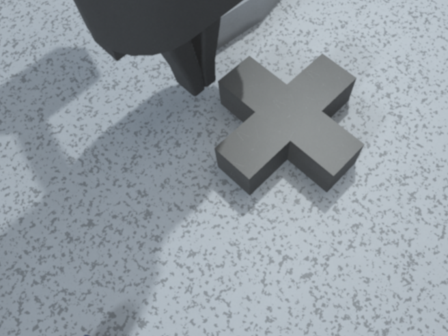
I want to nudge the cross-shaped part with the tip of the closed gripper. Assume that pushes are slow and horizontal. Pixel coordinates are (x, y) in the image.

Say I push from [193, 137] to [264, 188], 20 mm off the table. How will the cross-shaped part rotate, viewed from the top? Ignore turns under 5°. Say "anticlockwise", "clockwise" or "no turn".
anticlockwise
